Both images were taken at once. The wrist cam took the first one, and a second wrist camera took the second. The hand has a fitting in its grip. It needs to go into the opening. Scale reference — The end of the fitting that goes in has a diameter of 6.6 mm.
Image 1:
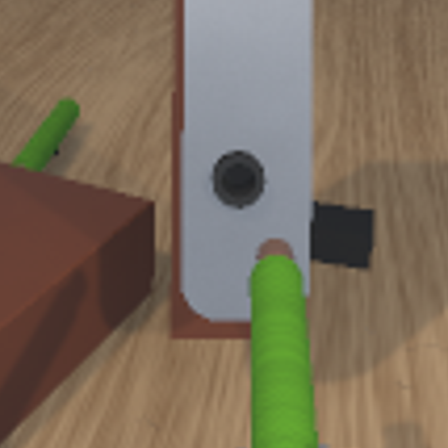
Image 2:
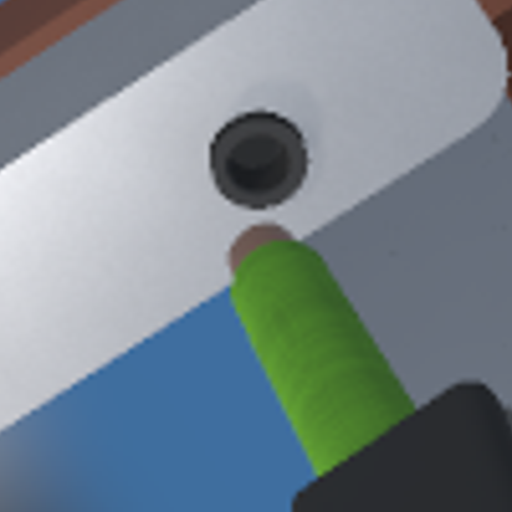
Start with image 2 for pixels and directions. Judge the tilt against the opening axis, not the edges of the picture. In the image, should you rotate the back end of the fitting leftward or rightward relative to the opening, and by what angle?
Leftward, 8°

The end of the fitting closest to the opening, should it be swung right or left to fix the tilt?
It should be swung right.

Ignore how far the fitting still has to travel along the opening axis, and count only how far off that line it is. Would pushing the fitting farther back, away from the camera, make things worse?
No

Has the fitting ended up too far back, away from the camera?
No

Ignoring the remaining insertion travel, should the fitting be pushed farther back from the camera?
Yes.

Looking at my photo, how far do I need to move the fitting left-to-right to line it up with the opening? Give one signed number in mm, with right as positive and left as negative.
+2 mm

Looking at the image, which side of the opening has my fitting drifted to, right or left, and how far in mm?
Left, 2 mm

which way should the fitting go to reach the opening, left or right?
right
